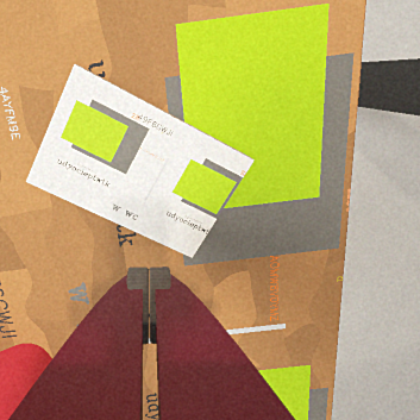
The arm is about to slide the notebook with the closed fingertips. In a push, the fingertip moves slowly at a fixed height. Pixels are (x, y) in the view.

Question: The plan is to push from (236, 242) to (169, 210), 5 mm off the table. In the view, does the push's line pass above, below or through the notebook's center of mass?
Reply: Below it

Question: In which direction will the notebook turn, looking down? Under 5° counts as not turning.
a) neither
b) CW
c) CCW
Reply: b
